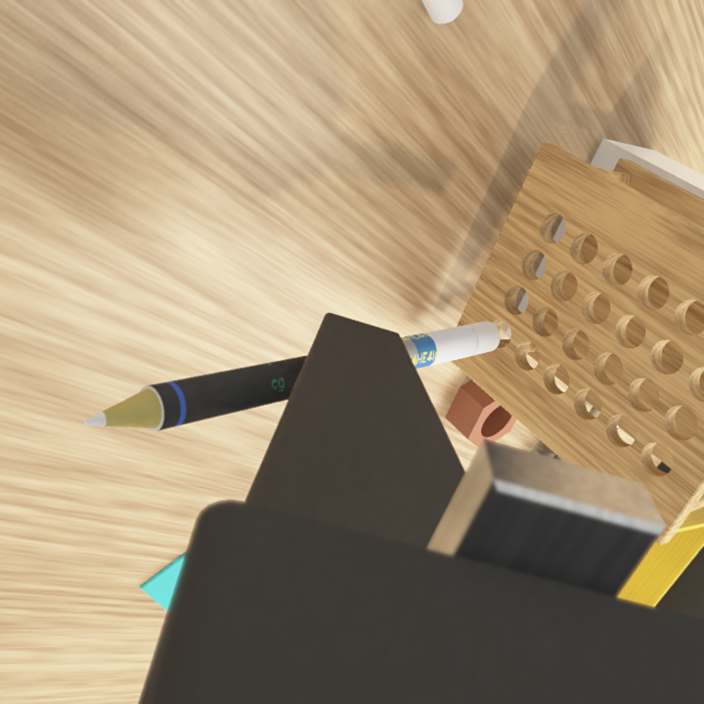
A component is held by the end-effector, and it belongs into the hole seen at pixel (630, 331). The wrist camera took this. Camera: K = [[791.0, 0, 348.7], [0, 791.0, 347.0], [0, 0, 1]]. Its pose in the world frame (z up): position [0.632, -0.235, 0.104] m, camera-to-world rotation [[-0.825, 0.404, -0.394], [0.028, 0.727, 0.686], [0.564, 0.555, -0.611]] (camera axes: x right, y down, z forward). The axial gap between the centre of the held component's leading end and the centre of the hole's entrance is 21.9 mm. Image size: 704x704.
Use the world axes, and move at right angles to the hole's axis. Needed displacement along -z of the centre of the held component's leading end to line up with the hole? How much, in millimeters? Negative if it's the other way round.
-24.1
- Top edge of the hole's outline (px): (629, 315)
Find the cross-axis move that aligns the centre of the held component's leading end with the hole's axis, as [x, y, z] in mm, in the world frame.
[-7.0, -14.5, 24.1]
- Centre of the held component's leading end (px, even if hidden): (489, 336)
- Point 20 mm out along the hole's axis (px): (587, 334)
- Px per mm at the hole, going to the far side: 3.5
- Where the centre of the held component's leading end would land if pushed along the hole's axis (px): (537, 333)
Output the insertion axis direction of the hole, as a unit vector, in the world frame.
[-0.90, 0.44, 0.00]
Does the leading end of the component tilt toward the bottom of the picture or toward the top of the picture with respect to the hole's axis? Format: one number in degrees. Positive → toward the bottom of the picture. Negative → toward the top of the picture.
-5.1
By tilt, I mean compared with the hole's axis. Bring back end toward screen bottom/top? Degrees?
Toward screen top, 5.1°
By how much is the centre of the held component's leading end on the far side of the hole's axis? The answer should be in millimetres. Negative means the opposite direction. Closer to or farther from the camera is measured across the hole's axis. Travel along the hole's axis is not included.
28.9
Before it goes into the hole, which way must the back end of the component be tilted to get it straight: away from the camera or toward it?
The back end must be tilted 4.9° away from the camera.
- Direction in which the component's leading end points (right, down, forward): [0.69, -0.13, 0.71]
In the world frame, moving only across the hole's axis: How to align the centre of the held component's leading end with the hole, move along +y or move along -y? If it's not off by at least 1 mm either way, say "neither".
-y
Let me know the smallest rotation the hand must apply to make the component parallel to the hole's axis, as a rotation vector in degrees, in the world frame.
[3, 6, -1]
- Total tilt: 7.0°
